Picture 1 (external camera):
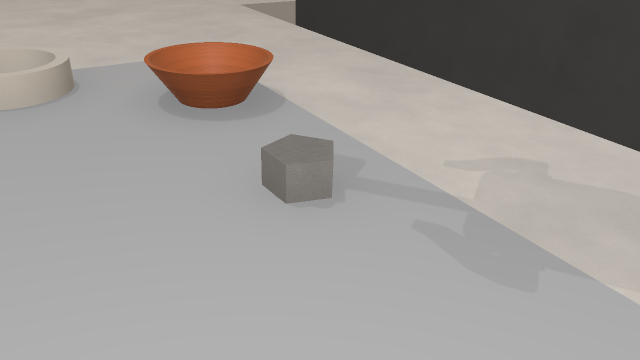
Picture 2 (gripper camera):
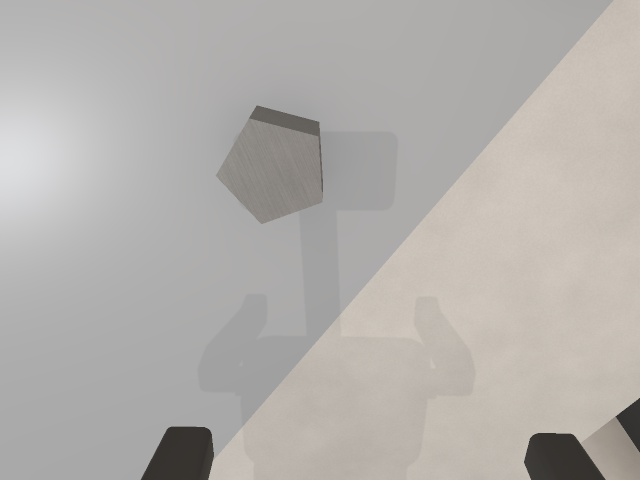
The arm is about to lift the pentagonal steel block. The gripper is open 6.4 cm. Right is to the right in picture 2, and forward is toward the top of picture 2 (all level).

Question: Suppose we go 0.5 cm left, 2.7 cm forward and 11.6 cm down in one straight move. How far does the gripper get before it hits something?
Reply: About 10.7 cm
